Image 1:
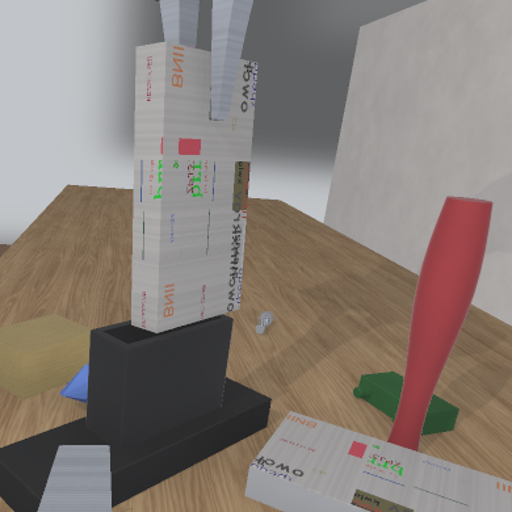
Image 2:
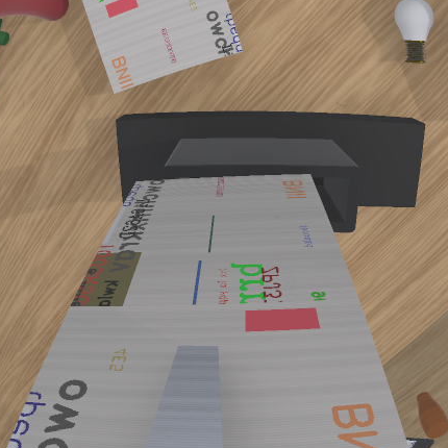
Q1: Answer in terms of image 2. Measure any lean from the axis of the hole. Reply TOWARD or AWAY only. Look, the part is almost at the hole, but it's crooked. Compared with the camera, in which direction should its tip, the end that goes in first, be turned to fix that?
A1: AWAY
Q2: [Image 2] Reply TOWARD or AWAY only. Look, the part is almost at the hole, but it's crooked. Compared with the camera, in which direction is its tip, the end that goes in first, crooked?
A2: TOWARD
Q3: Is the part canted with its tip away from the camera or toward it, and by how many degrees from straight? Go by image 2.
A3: Tip toward the camera, 5°
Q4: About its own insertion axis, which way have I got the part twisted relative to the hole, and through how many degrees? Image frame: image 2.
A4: Counterclockwise, through 2 degrees.
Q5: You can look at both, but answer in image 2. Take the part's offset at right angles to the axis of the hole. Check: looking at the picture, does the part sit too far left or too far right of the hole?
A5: Too far left
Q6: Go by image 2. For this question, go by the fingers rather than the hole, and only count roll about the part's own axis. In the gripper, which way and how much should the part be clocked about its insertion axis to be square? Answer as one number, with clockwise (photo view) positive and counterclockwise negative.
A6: 2°
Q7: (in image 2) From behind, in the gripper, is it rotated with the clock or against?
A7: against
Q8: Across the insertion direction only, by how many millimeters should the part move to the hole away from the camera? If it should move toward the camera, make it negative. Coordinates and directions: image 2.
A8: +1.9 mm
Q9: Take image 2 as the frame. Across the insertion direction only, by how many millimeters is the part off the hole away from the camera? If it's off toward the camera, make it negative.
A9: -1.9 mm
